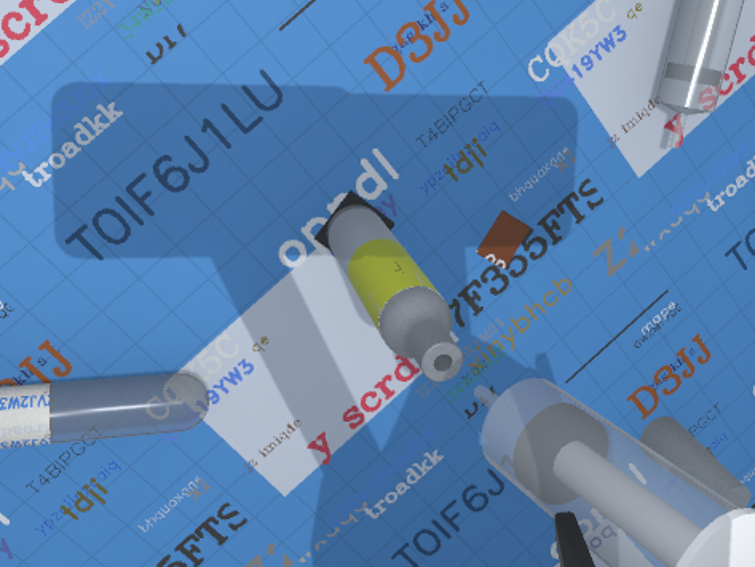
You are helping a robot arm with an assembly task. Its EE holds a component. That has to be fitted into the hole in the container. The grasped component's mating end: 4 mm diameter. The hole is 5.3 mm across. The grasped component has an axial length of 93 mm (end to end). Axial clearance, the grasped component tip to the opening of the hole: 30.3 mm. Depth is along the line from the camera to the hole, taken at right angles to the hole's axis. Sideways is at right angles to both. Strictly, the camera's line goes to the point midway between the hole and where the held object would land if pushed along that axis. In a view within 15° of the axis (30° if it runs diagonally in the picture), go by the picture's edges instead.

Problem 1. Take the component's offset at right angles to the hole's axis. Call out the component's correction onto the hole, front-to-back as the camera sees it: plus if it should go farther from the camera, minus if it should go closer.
+8 mm
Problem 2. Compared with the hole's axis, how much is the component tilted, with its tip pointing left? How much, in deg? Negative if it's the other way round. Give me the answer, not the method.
13
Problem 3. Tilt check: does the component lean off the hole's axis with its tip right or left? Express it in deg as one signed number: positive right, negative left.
-13
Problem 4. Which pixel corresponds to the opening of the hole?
[442, 362]
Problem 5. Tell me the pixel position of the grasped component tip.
[479, 391]
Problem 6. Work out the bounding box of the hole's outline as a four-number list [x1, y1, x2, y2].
[433, 354, 452, 371]
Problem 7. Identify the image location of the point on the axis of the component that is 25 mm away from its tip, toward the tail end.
[547, 443]
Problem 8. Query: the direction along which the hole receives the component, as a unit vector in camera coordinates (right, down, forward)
[-0.20, -0.31, 0.93]
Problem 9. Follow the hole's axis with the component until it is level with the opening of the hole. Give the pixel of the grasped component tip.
[438, 334]
